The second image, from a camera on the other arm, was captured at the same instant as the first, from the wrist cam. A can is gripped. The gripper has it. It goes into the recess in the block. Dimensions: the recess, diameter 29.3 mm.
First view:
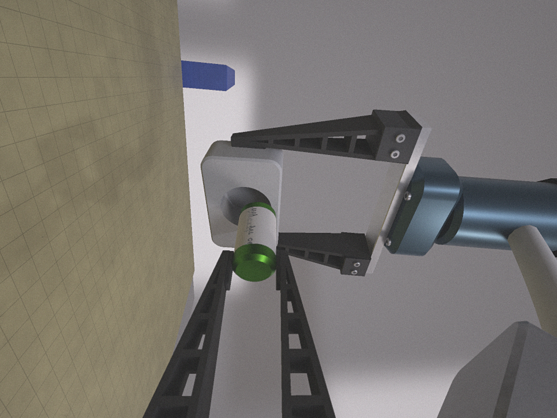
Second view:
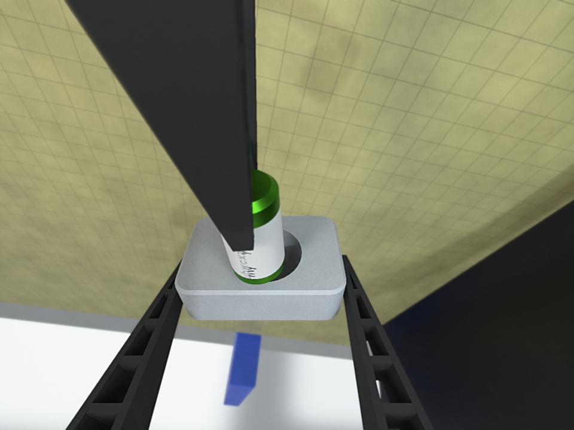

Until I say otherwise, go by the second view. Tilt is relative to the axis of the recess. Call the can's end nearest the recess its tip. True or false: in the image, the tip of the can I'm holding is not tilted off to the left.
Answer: True
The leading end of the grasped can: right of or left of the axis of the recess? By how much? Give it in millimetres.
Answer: 3 mm left
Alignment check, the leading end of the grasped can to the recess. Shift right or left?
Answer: Right
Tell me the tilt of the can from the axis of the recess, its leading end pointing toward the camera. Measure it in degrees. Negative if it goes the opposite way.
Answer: -2.9
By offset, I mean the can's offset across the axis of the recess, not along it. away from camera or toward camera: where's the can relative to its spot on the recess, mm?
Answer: toward camera, 7 mm
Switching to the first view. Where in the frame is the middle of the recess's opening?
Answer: [246, 208]
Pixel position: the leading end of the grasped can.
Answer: [258, 213]
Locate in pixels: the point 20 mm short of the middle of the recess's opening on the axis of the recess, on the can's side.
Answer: [240, 232]
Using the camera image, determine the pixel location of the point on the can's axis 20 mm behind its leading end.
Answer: [256, 239]
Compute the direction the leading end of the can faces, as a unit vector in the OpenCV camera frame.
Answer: [-0.01, -0.65, 0.76]
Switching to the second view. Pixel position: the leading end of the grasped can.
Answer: [259, 264]
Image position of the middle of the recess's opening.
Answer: [266, 251]
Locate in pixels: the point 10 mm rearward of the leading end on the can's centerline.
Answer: [256, 248]
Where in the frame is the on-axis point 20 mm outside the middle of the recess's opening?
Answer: [263, 216]
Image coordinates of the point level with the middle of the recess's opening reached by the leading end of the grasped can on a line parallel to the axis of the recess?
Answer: [259, 265]
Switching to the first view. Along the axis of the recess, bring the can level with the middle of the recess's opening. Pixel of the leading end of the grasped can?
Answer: [258, 212]
